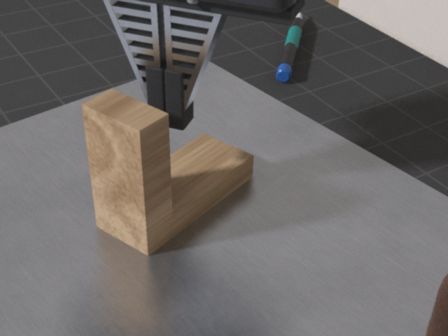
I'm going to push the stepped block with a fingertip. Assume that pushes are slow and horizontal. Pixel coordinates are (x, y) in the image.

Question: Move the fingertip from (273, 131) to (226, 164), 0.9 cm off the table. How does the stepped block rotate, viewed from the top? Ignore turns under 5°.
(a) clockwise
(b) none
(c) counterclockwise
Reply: b
